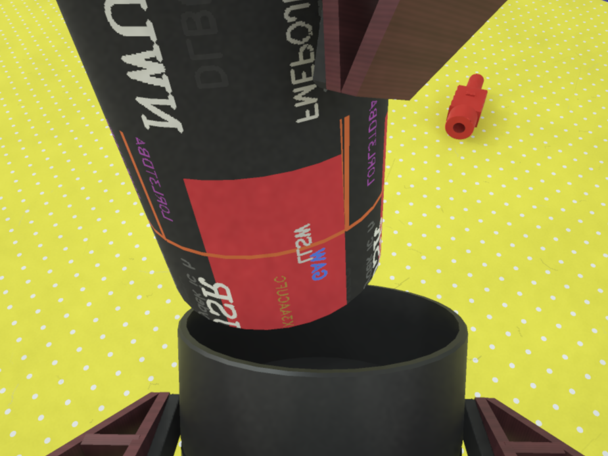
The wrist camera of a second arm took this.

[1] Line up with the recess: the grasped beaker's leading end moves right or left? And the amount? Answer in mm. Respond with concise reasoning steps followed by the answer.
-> Leading end at [277, 248], recess at [322, 313]
Gap along the axis ≈ 12.5 mm
Pushed straight in, it lands at [277, 324]
Its miss has a component of 44.7 px left
Scale that way ≈ 5.89 px/mm
Offset = 44.7 / 5.89 = 7.6 mm
Answer: 7.6 mm right
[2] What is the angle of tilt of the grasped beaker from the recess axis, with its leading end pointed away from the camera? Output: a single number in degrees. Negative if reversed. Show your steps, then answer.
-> If it were straight, the grasped beaker would be seen about 81° from end-on
It's seen about 50° from end-on
Its back end leans 81 - 50 = 31° closer to the camera, so its leading end points farther from the camera
Answer: 31
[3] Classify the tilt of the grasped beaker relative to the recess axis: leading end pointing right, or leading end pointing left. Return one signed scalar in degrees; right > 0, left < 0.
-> 6
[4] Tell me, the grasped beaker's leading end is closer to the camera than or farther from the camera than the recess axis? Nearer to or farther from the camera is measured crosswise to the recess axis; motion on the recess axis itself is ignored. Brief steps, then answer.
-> Leading end at [277, 248], recess at [322, 313]
Gap along the axis ≈ 12.5 mm
Pushed straight in, it lands at [277, 324]
Its miss has a component of 10.7 px closer to the camera
Scale that way ≈ 1.86 px/mm
Offset = 10.7 / 1.86 = 5.8 mm
Answer: Closer
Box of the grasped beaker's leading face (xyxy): [174, 191, 380, 329]
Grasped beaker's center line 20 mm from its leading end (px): [257, 133]
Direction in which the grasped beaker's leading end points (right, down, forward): [0.08, 0.79, 0.61]
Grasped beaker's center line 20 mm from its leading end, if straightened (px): [277, 120]
